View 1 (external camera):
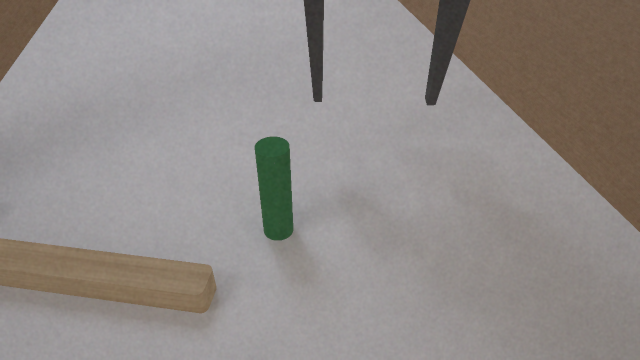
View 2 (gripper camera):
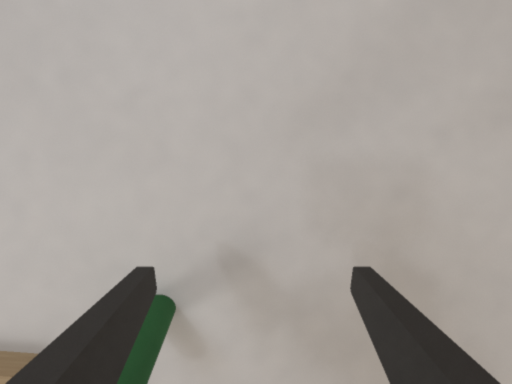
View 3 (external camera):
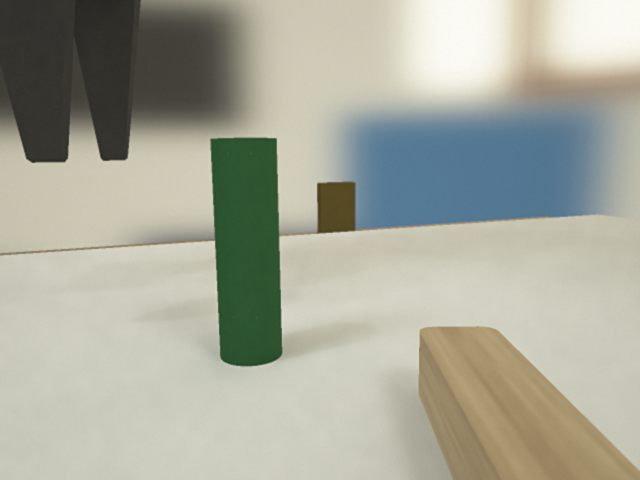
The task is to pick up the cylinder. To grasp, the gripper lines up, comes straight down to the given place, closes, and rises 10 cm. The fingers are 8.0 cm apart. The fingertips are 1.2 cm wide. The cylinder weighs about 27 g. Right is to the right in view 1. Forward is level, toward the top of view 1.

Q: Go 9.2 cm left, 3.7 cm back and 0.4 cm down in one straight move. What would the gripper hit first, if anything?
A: Nothing
